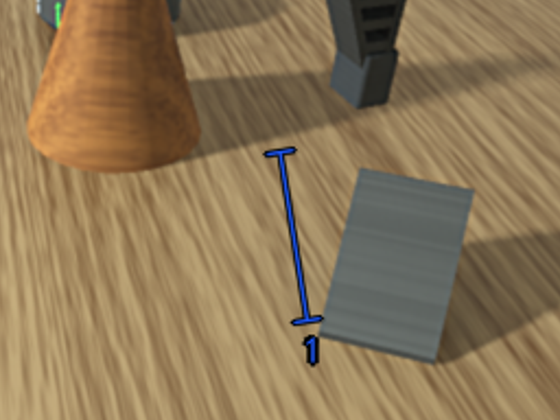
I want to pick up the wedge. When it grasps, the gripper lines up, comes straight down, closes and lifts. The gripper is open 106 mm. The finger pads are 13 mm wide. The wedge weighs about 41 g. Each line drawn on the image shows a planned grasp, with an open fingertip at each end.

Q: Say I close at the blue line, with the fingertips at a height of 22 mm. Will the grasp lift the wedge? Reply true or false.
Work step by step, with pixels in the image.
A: Open fingertips: (307, 320) and (280, 152)
Way in: clear.
Between the pads: nothing. They close 9 mm to the side of it.
Answer: false
